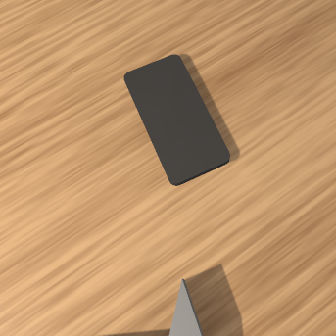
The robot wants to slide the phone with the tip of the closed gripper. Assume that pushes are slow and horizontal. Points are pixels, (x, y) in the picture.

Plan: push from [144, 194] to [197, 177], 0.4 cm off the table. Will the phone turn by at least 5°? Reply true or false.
true
